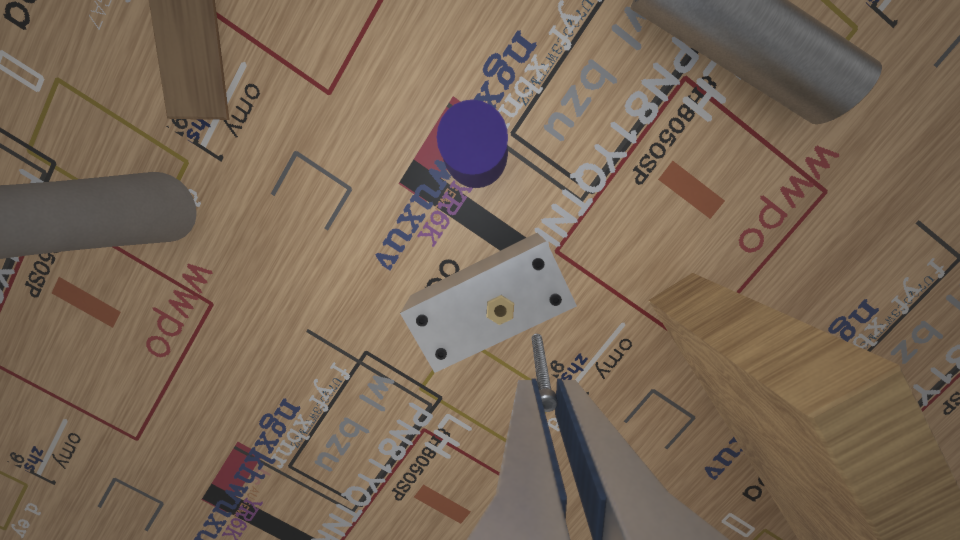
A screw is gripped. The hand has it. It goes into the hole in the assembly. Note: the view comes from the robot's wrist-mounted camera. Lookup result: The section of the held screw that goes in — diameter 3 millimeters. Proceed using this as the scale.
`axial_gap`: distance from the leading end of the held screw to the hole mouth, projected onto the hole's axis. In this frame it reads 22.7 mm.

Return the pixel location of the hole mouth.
(500,311)
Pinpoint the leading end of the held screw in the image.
(536,337)
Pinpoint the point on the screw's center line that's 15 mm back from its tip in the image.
(542,373)
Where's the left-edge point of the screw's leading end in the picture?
(531,338)
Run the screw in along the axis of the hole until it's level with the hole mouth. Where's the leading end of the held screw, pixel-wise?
(527,310)
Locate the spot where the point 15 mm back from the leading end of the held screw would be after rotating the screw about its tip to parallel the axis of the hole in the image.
(545,362)
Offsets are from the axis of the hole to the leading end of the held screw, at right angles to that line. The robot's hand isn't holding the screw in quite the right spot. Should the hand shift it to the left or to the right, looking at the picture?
It should shift it to the left.
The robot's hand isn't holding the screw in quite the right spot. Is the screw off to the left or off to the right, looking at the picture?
It's off to the right.
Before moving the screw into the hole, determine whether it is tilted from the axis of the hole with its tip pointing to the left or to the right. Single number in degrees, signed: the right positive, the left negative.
+5
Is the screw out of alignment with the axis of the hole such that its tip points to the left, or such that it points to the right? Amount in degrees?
Right, 5°
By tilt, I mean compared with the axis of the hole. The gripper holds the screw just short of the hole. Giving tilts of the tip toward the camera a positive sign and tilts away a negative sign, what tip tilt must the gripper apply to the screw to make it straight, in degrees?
-10°
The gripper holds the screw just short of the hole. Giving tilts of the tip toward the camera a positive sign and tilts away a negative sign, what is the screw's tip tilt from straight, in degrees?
+10°
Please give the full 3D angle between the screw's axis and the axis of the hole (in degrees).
11°
